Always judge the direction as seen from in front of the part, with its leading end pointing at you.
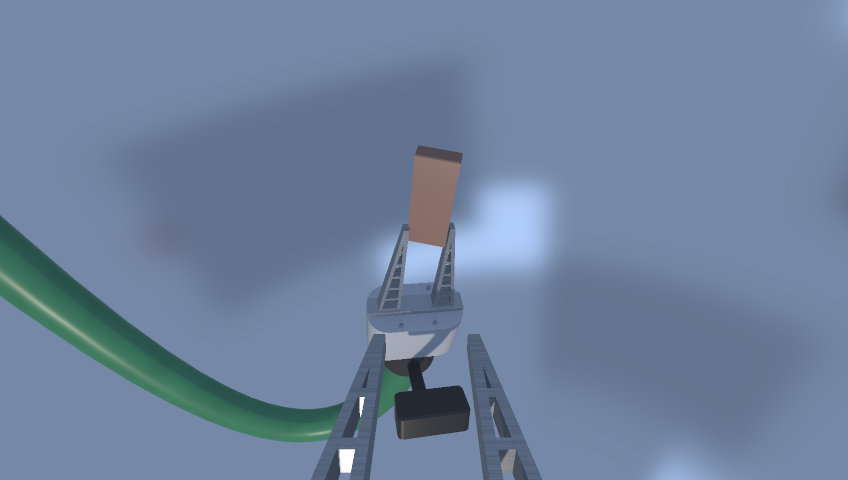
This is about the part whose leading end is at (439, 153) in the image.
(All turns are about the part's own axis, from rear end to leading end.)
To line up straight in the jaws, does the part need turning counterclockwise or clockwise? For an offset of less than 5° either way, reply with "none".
counterclockwise
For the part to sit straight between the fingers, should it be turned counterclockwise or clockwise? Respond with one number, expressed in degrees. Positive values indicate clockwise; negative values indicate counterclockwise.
-19
